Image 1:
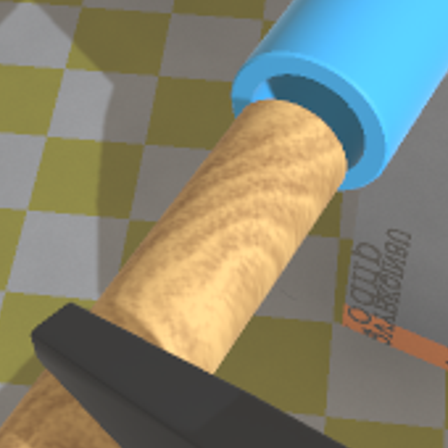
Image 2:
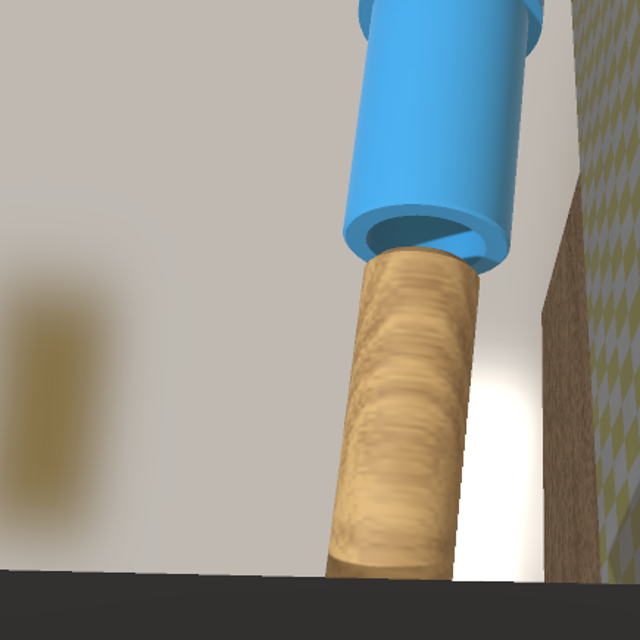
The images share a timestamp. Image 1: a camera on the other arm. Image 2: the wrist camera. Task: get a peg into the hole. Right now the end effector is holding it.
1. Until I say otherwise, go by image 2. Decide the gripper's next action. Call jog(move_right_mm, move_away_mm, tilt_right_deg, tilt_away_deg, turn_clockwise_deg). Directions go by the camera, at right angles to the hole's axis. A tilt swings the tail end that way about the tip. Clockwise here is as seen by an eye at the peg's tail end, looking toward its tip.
jog(0.1, 0.0, 0, 0, 0)
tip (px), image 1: (295, 141)
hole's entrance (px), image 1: (307, 125)
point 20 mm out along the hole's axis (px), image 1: (233, 228)
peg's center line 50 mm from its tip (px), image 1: (86, 432)
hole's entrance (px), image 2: (425, 245)
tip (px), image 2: (422, 268)
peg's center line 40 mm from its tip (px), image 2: (390, 565)
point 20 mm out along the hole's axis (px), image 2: (410, 385)
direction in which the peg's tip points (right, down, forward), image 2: [0.11, -0.97, 0.24]
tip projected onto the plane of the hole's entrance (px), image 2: (425, 245)
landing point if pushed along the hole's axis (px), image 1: (307, 125)
